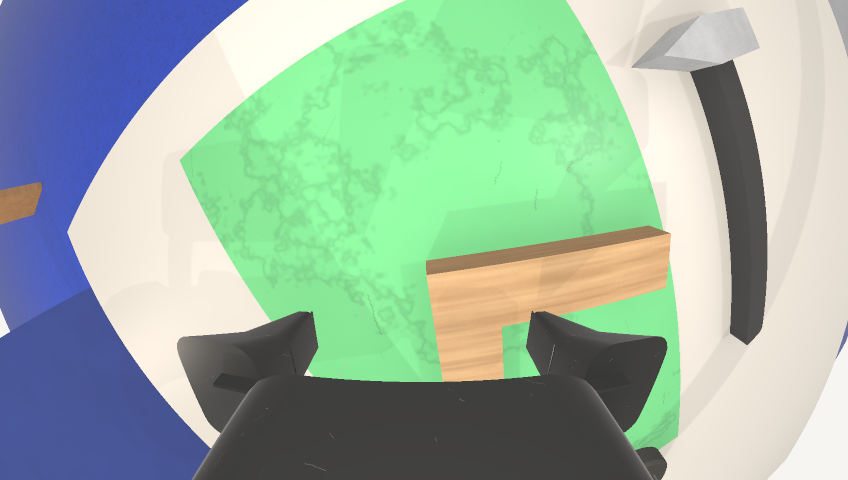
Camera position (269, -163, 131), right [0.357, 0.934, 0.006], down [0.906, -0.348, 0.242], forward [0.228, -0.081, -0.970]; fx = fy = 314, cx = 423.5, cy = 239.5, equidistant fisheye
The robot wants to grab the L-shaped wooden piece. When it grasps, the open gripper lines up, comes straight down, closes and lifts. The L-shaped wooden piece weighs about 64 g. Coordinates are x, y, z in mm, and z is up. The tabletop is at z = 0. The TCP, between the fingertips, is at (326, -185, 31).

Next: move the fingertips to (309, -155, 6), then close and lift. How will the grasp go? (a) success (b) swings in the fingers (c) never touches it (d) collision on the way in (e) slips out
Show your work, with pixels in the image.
Open fingertips: (377, 246) and (563, 246)
Their height above the table: 6 mm
Way in: a finger hits the L-shaped wooden piece at (575, 251).
Answer: d
